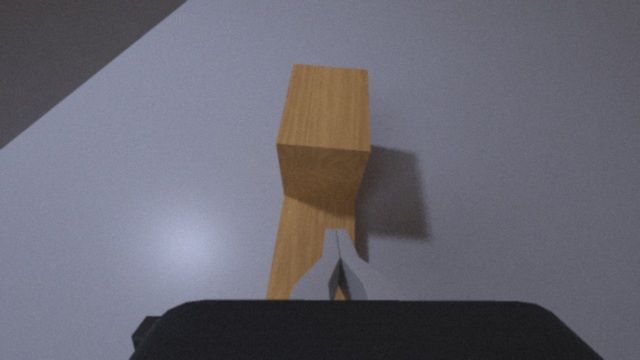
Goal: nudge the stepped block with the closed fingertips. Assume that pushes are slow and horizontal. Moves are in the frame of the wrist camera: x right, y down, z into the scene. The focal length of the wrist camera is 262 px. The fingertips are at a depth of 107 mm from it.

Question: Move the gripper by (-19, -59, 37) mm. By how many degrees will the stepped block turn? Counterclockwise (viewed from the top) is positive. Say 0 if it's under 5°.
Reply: -9
